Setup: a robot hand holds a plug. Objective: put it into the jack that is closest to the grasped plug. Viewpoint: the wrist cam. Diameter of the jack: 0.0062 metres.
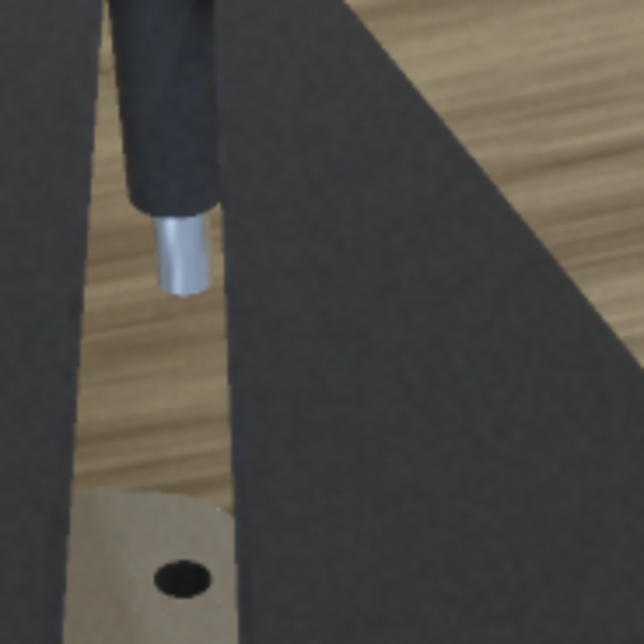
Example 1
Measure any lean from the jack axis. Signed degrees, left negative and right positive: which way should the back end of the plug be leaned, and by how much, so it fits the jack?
+4°
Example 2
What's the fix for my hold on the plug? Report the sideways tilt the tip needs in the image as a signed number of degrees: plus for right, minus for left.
-4°
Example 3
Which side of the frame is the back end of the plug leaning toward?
Left
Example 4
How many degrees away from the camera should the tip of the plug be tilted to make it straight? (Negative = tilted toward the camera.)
-4°
